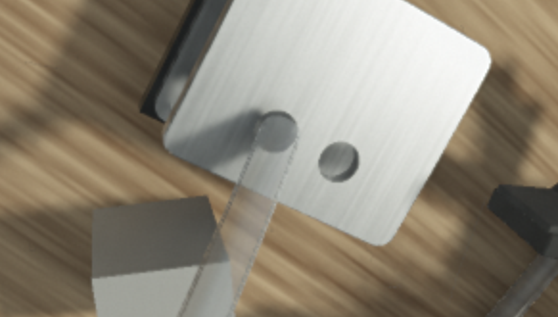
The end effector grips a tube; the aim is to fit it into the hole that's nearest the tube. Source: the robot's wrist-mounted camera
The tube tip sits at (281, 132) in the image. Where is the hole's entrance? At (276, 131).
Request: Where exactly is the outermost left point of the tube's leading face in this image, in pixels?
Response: (261, 126)

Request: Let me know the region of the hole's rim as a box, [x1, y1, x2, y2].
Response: [254, 110, 297, 153]

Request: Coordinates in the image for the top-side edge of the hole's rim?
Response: (277, 110)

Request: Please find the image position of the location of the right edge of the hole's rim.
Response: (297, 131)

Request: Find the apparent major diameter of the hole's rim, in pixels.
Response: 45

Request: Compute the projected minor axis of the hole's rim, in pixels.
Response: 42

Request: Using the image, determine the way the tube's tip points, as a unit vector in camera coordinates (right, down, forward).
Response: [0.37, -0.68, 0.63]

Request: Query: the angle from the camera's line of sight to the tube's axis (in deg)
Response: 45.1

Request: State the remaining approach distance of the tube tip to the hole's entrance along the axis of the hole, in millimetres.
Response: 5 mm

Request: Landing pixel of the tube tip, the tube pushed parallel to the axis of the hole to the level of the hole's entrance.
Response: (276, 126)

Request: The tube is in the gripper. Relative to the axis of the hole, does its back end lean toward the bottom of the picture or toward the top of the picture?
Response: down

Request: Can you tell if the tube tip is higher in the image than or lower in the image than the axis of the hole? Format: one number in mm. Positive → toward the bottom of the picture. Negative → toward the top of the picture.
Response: -1

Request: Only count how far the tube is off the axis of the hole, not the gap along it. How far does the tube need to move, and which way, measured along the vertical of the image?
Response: 1 mm toward the bottom

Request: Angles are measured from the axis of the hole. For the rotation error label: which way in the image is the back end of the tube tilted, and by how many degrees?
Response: Left, 24.6°

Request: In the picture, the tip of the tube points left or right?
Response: right

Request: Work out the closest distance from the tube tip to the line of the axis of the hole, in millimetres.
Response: 1
